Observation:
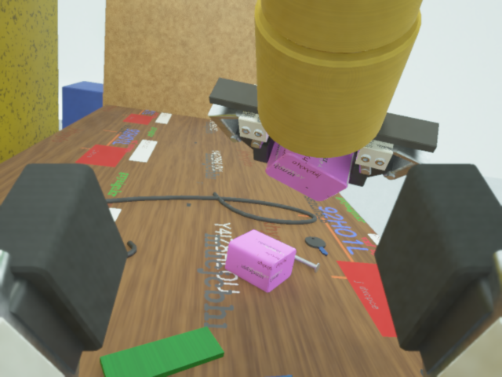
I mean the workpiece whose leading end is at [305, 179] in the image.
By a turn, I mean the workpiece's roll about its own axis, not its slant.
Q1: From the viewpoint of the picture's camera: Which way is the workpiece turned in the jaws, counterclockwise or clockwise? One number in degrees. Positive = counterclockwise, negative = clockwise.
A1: -28.5
